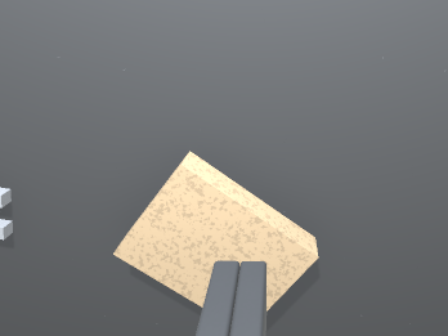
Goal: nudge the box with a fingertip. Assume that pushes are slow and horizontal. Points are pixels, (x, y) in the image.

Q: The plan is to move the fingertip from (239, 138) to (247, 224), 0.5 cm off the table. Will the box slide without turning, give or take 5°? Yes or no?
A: No
